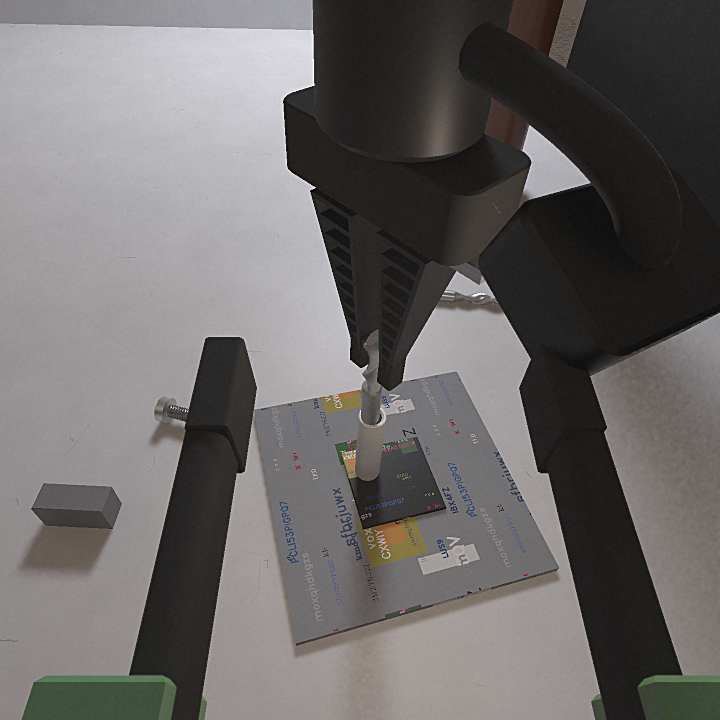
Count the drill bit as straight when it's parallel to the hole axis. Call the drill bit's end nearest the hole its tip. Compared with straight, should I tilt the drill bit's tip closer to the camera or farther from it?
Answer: Closer to the camera.

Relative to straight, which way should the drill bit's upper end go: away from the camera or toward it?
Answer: Its upper end should go away from the camera.

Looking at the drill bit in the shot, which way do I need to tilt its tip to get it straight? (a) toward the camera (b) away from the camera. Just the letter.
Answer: a

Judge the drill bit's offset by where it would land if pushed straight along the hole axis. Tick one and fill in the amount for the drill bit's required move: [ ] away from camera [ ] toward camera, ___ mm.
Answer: Away from camera, 3 mm

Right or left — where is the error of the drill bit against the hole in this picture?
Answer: Left

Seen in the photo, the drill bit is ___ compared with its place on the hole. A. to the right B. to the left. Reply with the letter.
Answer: B
